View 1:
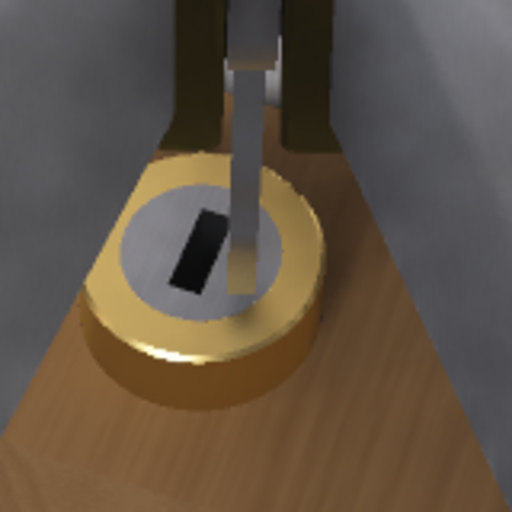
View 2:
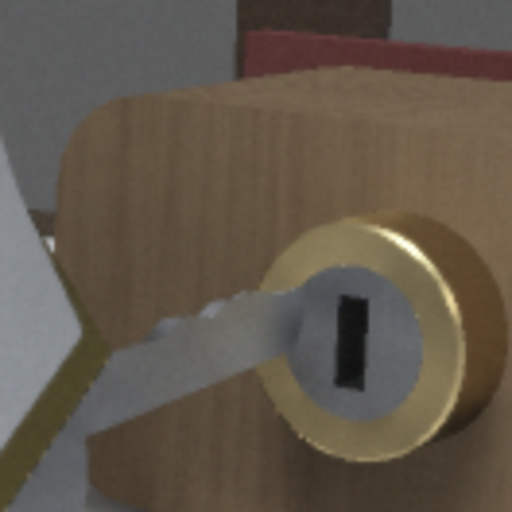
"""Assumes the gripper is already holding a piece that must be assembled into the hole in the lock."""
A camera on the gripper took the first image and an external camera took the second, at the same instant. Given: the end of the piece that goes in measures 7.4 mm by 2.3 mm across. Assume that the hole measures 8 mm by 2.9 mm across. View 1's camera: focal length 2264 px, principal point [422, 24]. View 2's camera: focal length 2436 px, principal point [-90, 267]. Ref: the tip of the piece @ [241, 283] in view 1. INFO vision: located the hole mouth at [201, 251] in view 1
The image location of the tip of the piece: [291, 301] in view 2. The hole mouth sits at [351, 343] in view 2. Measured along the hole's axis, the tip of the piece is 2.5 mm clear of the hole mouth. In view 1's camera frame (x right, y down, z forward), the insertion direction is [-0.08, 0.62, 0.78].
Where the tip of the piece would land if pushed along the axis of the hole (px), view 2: [306, 297]
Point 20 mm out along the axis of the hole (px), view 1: [201, 107]
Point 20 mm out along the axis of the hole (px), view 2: [223, 383]
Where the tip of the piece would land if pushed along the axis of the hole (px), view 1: [240, 299]
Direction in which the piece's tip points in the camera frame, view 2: [0.63, -0.19, 0.75]
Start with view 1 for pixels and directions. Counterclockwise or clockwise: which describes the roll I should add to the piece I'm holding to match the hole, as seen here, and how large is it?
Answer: Clockwise, 18.2°.
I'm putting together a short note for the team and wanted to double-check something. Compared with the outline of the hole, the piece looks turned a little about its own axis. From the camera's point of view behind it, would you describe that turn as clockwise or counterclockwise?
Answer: Counterclockwise
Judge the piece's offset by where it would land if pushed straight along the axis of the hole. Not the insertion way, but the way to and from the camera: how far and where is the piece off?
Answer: 4.6 mm too close to the camera
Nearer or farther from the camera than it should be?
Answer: nearer
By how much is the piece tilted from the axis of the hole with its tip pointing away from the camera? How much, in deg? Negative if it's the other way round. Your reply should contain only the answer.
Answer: -3.2
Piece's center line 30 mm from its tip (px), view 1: [251, 36]
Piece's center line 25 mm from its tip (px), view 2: [123, 366]
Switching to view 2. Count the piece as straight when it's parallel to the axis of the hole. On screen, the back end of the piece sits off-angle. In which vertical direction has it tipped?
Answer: Down
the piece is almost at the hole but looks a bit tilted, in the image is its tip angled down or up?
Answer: its tip is angled up.
